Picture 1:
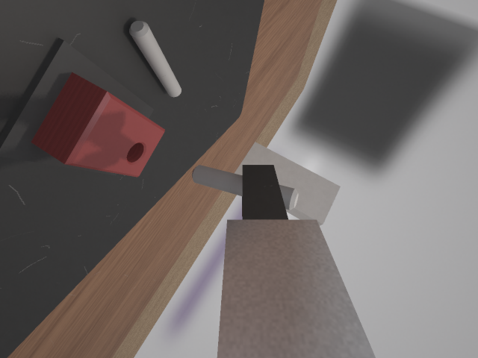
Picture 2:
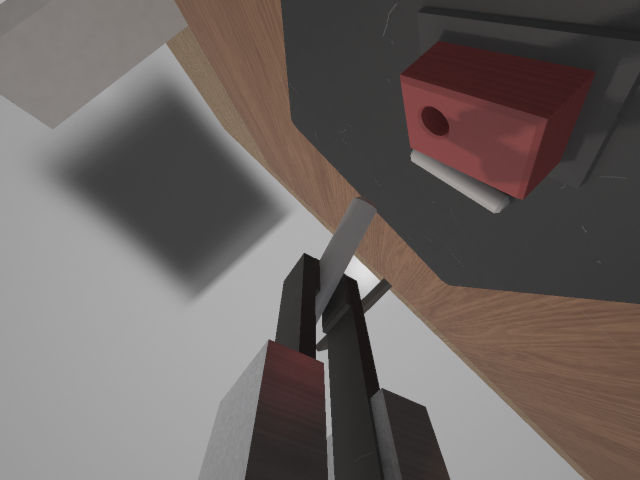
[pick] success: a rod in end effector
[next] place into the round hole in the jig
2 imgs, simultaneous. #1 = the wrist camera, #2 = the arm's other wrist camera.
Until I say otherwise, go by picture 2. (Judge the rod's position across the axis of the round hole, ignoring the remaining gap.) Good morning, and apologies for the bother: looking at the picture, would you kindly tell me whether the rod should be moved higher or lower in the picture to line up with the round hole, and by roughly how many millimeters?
Higher, by 5.2 mm

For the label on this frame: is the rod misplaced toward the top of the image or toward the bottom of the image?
Bottom

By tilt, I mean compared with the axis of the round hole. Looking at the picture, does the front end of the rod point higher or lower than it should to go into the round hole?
higher

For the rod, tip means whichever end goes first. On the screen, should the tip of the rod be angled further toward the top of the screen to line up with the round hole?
No

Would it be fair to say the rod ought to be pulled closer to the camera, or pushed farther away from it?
pulled

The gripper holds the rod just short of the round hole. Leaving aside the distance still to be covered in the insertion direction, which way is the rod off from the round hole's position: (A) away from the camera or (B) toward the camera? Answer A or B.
A

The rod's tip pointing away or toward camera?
toward

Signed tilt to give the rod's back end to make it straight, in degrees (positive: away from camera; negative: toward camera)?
-3°

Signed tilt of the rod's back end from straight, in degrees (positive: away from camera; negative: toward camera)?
+3°
